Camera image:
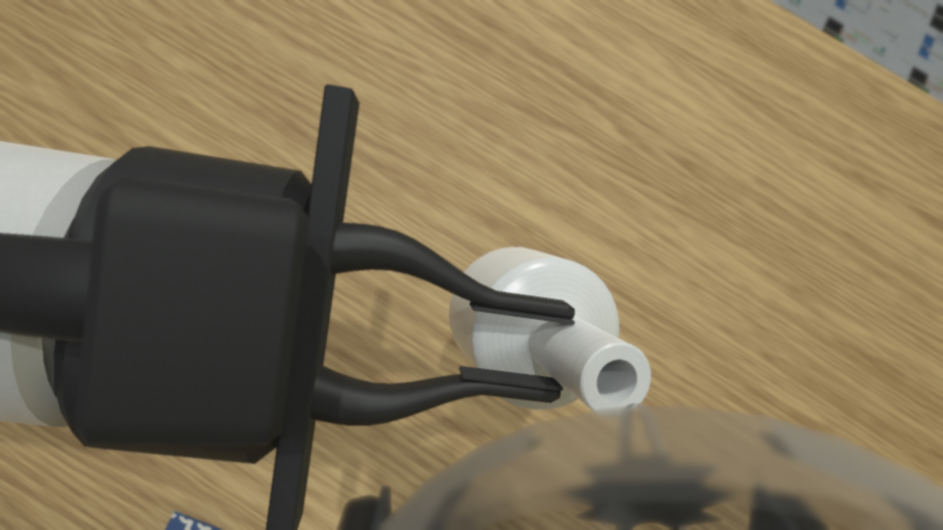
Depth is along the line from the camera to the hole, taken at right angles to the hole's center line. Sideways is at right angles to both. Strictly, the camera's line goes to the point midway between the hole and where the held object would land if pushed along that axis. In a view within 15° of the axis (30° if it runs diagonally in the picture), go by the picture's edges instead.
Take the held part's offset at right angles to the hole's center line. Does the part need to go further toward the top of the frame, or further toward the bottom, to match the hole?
Further toward the top
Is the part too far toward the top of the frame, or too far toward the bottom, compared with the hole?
Too far toward the bottom
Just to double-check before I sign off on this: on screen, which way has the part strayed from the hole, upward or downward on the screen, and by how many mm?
Downward, 3.9 mm
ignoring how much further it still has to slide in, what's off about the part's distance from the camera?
it's too close
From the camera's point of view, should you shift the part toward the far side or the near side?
The far side
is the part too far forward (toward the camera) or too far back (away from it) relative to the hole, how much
too far forward, 1.1 mm
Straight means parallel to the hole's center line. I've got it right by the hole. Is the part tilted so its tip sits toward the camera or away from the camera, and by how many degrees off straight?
Tip away from the camera, 25°
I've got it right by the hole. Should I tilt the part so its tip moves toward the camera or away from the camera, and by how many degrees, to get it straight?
Tip toward the camera, 25°
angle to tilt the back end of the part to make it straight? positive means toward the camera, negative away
-25°
